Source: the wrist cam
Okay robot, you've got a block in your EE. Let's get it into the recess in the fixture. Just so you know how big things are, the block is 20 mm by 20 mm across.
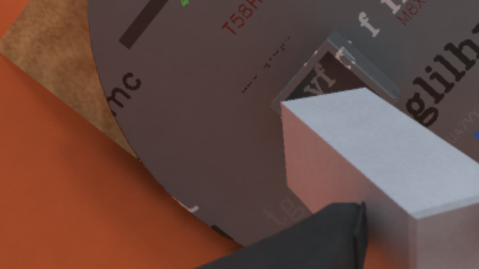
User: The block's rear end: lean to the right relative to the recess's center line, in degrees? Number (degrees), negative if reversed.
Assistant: 30
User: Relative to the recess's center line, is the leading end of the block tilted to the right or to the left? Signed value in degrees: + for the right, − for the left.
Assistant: -30
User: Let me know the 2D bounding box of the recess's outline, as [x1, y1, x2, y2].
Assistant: [279, 50, 386, 155]
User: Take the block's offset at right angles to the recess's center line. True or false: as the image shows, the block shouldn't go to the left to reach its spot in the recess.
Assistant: False
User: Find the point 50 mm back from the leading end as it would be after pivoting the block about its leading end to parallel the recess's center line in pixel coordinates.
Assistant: (286, 212)
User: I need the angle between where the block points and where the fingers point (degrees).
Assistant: 31 deg
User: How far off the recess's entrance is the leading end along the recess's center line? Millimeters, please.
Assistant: Can't tell exactly when looking along the axis: roughly 31 to 54 mm. A side view would help.
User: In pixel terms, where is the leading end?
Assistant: (324, 135)
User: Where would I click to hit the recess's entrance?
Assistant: (332, 104)
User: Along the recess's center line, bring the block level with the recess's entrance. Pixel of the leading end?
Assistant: (347, 90)
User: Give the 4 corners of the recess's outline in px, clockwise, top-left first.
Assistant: (328, 50), (386, 101), (337, 155), (279, 106)
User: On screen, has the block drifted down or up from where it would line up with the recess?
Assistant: Up
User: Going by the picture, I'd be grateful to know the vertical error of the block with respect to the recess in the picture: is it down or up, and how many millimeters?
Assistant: Up, 4 mm
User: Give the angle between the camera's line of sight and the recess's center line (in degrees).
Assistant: 14 deg
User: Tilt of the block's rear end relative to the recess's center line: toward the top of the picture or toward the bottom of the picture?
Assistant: down
